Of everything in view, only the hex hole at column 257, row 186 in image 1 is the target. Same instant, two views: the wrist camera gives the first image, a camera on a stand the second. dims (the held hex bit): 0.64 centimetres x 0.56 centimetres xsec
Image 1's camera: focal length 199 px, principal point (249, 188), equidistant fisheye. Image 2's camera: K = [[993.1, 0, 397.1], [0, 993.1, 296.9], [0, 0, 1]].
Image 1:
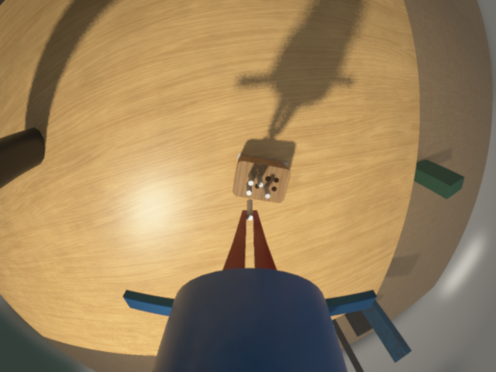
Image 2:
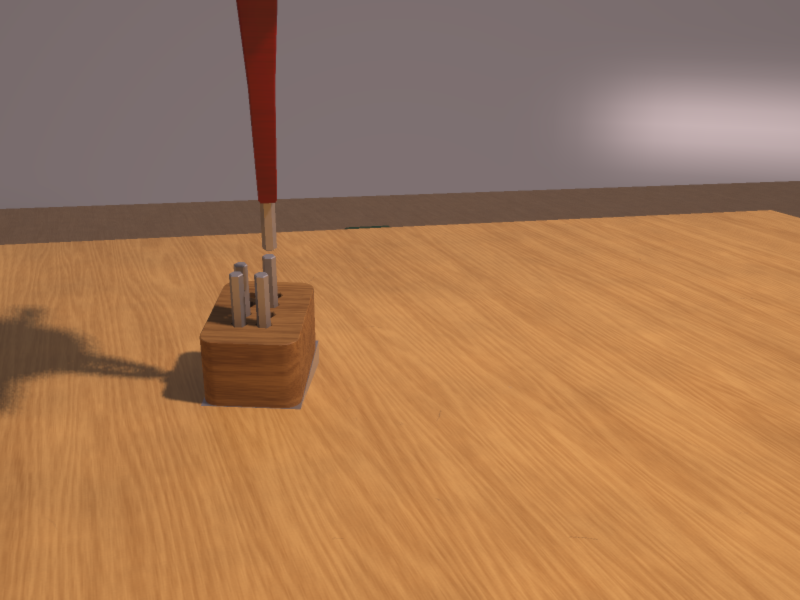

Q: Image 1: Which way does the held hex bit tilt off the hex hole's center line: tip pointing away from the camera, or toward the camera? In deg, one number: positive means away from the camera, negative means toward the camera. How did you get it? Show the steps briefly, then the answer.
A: If it were straight, the held hex bit would be seen about 26° from end-on
It's seen about 26° from end-on
Its back end leans 26 - 26 = 0°
Answer: 0

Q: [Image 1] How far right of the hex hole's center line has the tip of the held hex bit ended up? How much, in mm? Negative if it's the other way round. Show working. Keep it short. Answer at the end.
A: Tip at (249, 201), hex hole at (257, 186)
Gap along the axis ≈ 37.1 mm
Pushed straight in, it lands at (249, 188)
Its miss has a component of 7.9 px left
Scale that way ≈ 0.84 px/mm
Offset = 7.9 / 0.84 = 9.4 mm
Answer: -9.4

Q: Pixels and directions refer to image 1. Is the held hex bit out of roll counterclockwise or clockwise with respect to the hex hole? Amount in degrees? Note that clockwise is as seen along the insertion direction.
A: Hard to tell from this view: probably between 2° counterclockwise and 39° counterclockwise. I'd look again from closer, or from another side.

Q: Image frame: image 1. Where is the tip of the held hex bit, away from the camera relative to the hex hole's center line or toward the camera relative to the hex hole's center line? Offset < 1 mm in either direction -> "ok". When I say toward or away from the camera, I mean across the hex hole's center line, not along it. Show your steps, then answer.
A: Image 1: tip at (249, 201), hex hole at (257, 186)
Image 2: tip at (269, 248), hex hole at (267, 314)
Let g be the gap along the axis, d the offset away from image 1's camera, and s the offset to the right in image 1
s ≈ -9.4 mm
In image 1 it looks 14.8 mm out along the axis: 0.36 g + 0.93 d + 0.05 s = 14.8
In image 2 it looks 28.9 mm out along the axis: 0.89 g + 0.02 d + 0.45 s = 28.9
Solving: g = 37.2 mm, d = 2.0 mm
Answer: Away
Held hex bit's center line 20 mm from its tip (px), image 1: (249, 210)
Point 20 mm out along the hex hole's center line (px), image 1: (258, 192)
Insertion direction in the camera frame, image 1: [0.00, -0.37, 0.93]
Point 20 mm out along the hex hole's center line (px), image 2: (265, 275)
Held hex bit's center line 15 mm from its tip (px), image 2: (268, 216)
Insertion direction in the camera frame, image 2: [-0.01, 0.90, 0.44]
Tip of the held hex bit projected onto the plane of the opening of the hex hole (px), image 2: (273, 323)

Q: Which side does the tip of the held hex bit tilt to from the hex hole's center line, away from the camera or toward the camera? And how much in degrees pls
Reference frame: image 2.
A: 0°

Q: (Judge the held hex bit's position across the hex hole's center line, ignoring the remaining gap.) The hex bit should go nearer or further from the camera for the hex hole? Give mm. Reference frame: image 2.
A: Further, 9.3 mm.

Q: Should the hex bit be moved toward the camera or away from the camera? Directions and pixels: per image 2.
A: away from the camera
